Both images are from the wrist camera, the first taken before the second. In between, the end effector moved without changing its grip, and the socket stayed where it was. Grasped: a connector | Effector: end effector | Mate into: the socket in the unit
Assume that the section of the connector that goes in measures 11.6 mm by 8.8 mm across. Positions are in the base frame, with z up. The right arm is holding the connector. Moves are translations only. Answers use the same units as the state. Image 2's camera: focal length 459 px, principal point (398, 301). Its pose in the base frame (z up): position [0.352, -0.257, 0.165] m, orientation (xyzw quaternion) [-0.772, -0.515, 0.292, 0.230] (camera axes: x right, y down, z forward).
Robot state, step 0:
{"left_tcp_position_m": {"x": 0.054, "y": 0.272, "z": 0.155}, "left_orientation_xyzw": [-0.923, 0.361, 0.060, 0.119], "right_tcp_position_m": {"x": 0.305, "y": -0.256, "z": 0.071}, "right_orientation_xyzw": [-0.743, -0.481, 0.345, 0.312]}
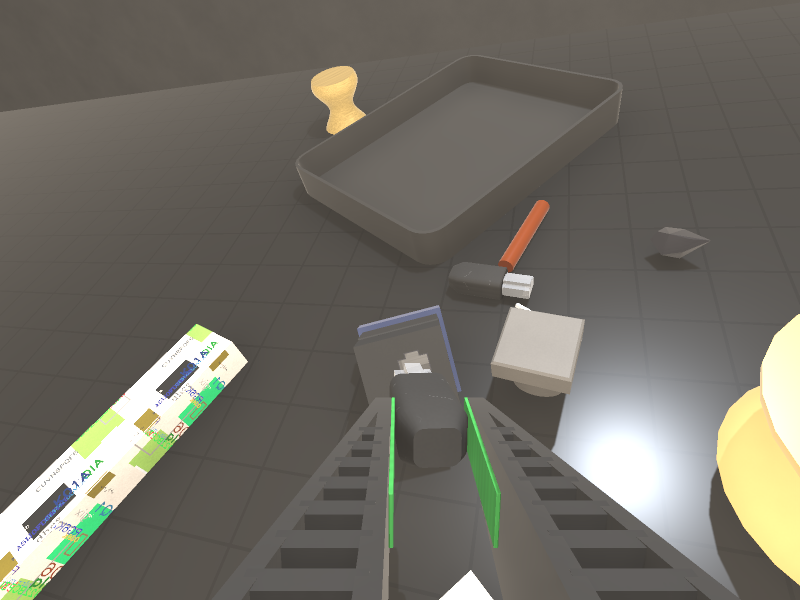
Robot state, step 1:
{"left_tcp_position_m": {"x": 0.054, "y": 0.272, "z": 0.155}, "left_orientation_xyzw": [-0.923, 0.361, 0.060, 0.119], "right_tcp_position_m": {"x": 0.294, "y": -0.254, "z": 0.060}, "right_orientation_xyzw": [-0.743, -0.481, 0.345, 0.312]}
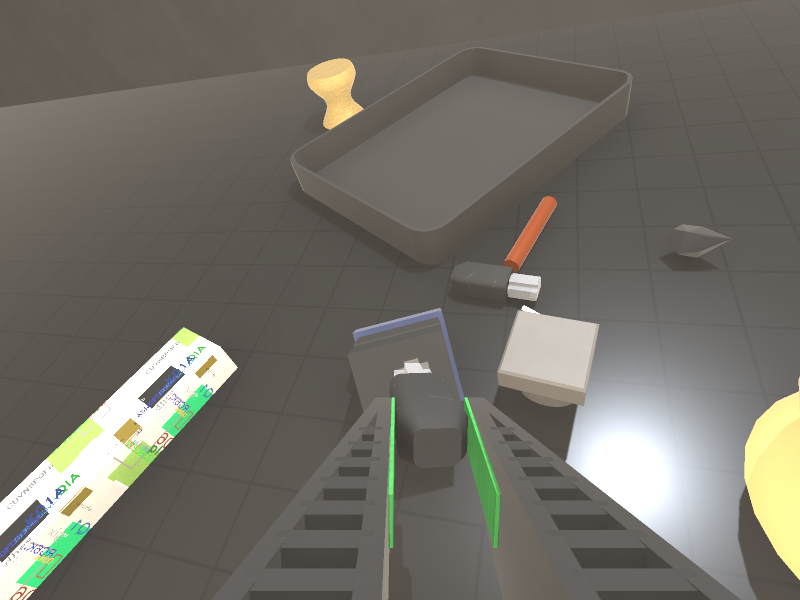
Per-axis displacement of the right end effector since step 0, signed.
{"x": -0.011, "y": 0.002, "z": -0.011}
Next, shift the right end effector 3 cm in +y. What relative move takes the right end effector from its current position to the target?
{"x": 0.000, "y": 0.030, "z": 0.000}
